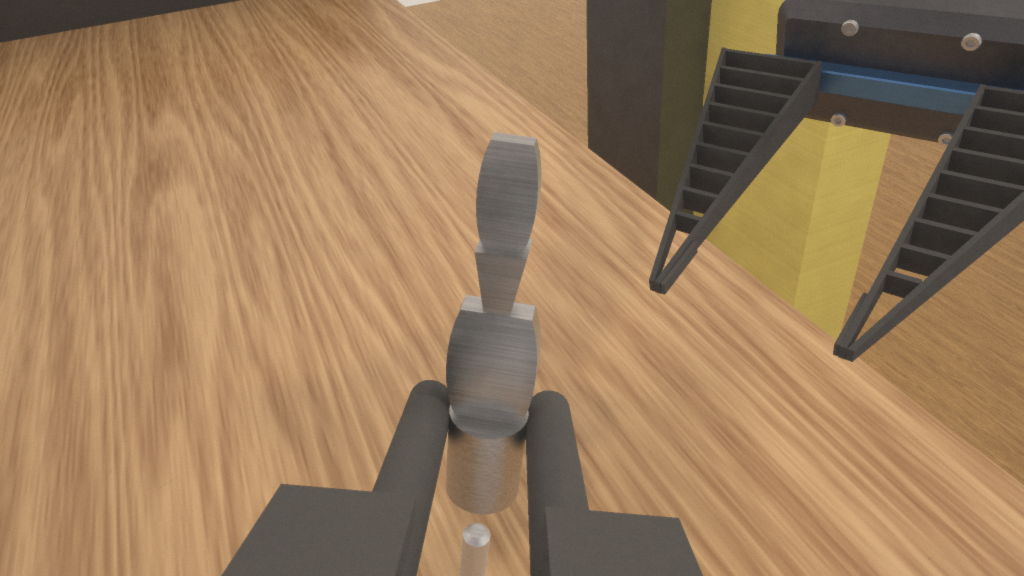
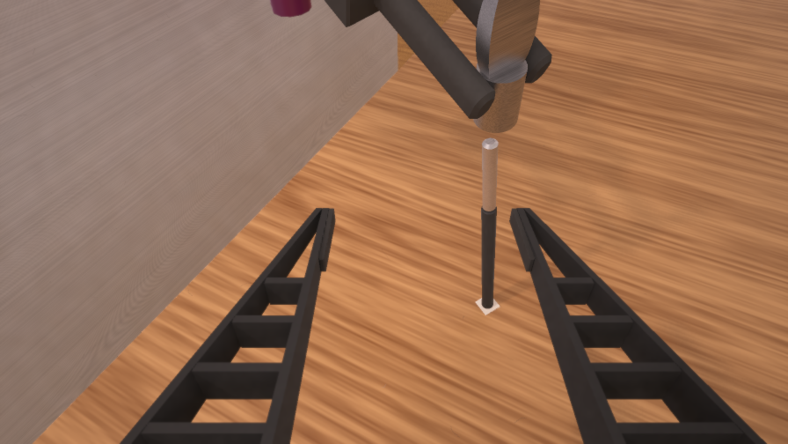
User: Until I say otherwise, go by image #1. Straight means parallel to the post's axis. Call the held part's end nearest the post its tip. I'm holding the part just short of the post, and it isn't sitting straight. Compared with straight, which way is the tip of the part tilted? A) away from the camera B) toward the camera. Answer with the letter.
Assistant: B

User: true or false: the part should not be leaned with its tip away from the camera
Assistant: false

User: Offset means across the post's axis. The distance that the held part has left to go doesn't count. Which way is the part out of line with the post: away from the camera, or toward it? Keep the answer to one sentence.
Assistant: It is out of line away from the camera.

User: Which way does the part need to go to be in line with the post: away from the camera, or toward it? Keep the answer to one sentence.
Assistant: It needs to go toward the camera.
